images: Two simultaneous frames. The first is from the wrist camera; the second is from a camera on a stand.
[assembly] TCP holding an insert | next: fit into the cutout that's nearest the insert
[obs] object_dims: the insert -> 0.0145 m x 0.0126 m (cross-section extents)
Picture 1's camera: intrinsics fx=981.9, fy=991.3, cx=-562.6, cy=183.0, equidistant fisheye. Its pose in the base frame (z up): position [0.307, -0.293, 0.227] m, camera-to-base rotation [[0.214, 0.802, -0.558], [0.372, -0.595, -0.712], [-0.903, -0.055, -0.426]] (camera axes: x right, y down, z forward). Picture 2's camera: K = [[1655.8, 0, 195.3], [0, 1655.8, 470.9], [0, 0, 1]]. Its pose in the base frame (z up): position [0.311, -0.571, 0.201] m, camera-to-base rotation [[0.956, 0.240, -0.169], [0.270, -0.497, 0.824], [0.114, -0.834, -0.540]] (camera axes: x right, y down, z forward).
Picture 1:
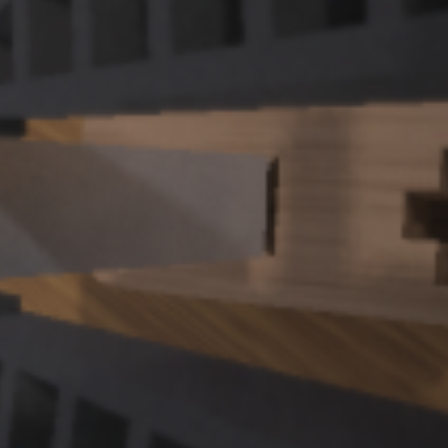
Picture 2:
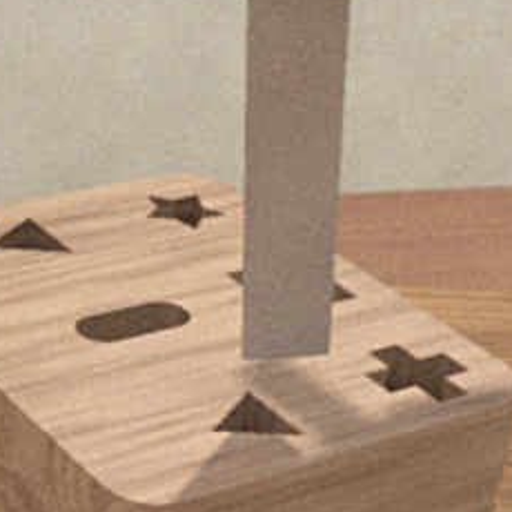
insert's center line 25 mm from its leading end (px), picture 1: (164, 205)
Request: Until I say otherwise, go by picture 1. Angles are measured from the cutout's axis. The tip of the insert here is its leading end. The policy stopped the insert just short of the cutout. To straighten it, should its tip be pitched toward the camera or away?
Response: Its tip should be pitched away from the camera.
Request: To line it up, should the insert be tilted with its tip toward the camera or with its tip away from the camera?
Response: Tilt it 10° with its tip away from the camera.
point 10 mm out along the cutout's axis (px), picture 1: (234, 203)
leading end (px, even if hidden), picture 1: (246, 205)
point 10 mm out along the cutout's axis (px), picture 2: (263, 366)
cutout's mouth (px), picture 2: (255, 418)
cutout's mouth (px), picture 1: (251, 205)
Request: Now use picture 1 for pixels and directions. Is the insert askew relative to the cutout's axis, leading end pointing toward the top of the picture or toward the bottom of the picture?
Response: up
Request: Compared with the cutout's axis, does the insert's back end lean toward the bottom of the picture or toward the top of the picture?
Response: down
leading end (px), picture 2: (282, 346)
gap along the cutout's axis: 13.3 mm
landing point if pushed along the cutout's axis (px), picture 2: (271, 414)
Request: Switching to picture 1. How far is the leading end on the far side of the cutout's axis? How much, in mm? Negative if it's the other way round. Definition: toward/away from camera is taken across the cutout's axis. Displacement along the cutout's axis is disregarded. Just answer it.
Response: -3.3
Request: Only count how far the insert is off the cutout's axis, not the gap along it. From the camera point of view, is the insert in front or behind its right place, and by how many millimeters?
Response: In front, 3.3 mm
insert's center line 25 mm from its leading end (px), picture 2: (286, 218)
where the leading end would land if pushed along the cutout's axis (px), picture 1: (268, 208)
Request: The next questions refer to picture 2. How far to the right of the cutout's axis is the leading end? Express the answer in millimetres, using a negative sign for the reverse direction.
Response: 2.6
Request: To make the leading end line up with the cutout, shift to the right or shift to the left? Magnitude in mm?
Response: 2.6 mm left
